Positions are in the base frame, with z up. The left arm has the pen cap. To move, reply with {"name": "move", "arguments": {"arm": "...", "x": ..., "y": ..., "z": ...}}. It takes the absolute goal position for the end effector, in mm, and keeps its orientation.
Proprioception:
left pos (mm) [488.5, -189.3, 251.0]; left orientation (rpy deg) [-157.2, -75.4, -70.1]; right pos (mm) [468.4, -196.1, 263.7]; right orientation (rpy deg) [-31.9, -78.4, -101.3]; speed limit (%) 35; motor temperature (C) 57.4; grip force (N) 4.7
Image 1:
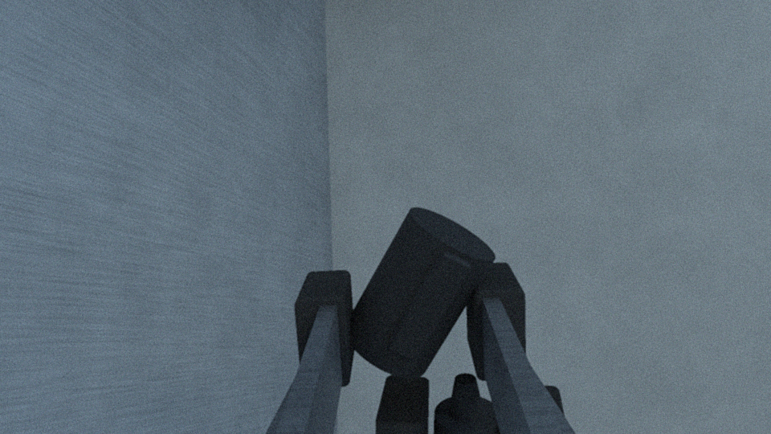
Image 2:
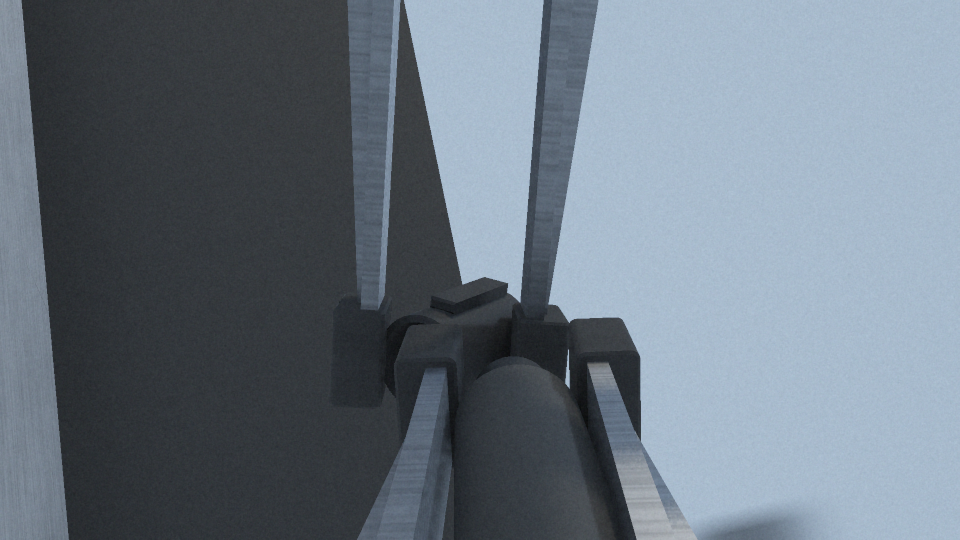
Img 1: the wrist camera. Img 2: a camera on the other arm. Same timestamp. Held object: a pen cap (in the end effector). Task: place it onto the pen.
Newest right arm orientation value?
[-31.9, -78.4, -101.3]

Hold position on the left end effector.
{"name": "move", "arguments": {"arm": "left", "x": 488.5, "y": -189.3, "z": 251.0}}
